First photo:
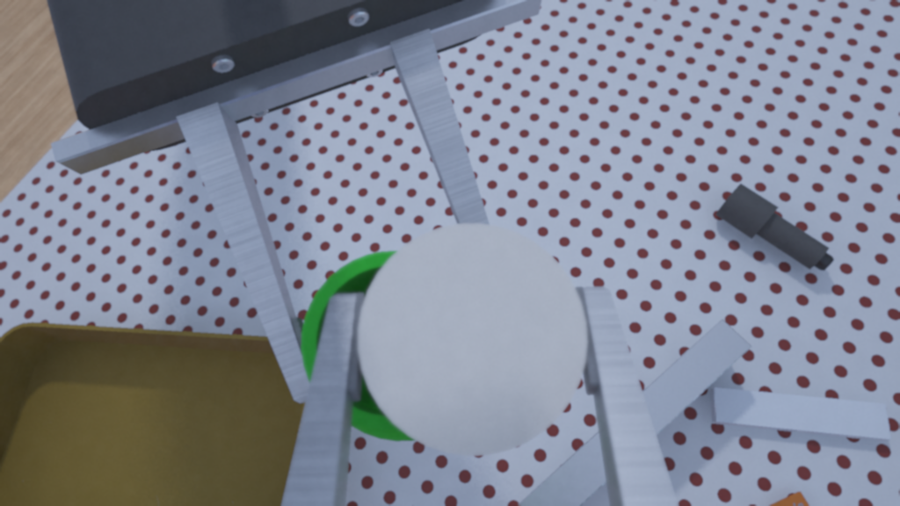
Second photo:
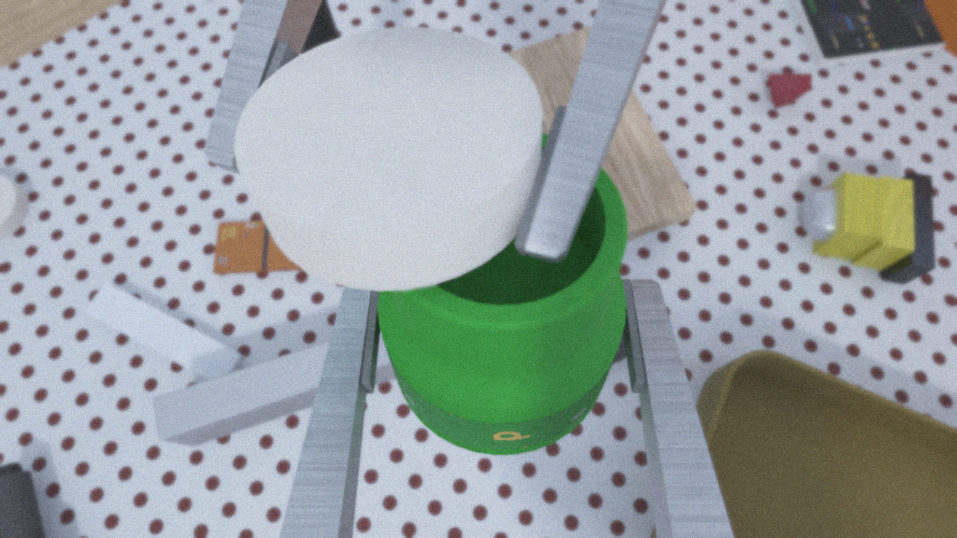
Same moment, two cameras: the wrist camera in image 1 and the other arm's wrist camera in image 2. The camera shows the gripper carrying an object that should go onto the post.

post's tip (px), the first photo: (390, 338)
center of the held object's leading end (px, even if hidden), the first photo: (469, 337)
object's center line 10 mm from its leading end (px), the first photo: (472, 335)
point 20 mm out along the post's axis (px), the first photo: (375, 329)
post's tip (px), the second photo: (502, 215)
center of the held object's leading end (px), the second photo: (402, 177)
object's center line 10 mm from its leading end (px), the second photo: (390, 122)
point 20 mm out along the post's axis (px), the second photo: (504, 107)
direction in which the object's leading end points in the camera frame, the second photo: [0.05, 0.59, 0.80]
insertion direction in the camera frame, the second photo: [0.02, 0.54, 0.84]
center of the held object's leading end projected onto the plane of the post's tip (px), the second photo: (403, 187)
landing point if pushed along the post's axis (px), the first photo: (469, 337)
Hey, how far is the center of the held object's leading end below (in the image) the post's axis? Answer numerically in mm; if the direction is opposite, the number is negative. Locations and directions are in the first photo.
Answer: 0
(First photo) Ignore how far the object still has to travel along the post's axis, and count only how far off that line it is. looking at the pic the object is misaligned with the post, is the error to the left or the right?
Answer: to the right
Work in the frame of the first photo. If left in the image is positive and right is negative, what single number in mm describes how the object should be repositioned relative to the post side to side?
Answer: +15 mm
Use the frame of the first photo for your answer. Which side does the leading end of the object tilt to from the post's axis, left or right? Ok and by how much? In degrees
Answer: left, 3°
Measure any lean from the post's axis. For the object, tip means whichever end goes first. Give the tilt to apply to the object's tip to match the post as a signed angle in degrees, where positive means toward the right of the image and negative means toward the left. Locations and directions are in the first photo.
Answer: +3°
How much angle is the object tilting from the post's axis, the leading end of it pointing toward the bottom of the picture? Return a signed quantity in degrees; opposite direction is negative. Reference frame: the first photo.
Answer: -3
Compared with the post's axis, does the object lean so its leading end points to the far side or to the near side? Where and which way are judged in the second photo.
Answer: near side
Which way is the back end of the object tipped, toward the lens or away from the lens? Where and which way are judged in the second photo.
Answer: Away from the lens
